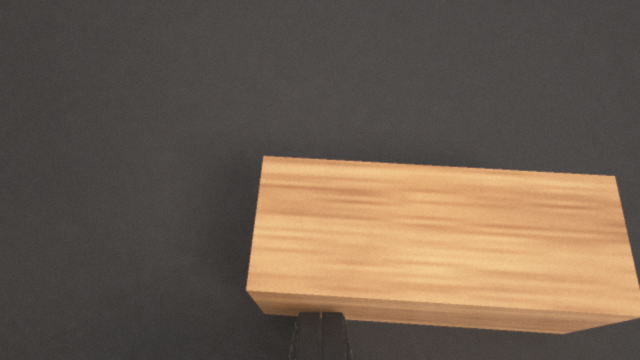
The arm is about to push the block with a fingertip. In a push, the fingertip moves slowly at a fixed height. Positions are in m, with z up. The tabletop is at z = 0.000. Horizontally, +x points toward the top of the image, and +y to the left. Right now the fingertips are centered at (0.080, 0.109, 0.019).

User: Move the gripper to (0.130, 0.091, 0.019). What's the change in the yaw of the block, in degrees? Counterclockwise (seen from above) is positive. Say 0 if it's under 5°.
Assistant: -42

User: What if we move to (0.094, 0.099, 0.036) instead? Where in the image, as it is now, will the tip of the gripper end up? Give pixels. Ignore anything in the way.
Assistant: (355, 278)

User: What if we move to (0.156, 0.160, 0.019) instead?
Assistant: (189, 131)

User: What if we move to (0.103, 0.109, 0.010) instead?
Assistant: (319, 270)

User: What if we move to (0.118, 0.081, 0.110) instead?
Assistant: (479, 56)

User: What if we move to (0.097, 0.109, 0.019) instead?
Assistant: (320, 281)
